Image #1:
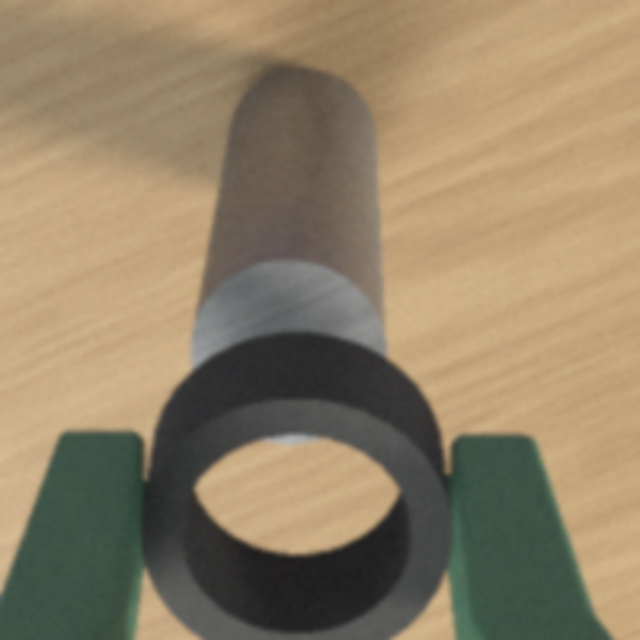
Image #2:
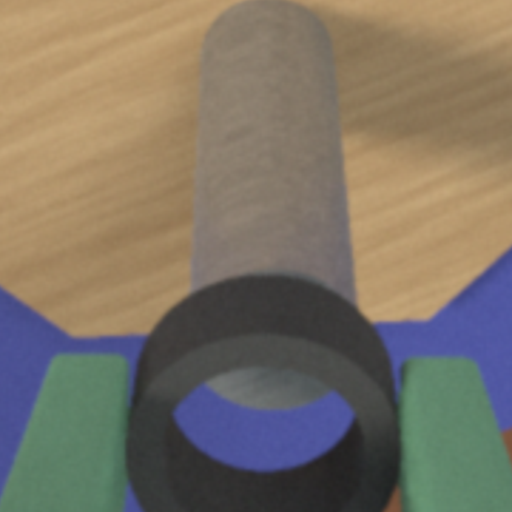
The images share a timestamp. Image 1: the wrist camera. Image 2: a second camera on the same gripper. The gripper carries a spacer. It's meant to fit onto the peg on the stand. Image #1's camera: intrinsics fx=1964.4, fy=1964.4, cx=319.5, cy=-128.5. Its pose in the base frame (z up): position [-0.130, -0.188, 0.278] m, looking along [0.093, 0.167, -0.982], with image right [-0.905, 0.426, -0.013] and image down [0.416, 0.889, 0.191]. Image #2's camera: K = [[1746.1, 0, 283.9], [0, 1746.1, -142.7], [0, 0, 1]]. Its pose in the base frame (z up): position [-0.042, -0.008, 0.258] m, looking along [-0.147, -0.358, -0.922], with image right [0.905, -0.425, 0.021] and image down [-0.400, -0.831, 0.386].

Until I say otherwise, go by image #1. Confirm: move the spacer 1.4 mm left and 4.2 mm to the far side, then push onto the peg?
No. That move goes the wrong way. Tilt the spacer's rear end 6 degrees to the near side, pivoting on its leading end. Move the spacer 1.4 mm left and 4.2 mm to the near side. Then guide it straight on.
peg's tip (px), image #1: (288, 353)
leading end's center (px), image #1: (297, 460)
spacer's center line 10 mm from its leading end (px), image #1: (296, 528)
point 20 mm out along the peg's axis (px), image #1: (281, 454)
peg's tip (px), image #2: (274, 341)
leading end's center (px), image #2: (264, 388)
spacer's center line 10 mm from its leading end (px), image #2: (263, 449)
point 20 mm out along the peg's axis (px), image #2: (277, 472)
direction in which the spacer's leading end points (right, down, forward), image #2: [0.00, -0.29, 0.96]
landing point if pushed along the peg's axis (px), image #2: (263, 308)
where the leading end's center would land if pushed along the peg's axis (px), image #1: (300, 395)
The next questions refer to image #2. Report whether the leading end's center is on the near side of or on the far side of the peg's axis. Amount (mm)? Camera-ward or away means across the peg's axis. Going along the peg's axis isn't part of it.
4.3 mm to the near side
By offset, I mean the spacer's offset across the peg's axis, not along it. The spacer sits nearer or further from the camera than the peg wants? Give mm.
Nearer, 4.3 mm.
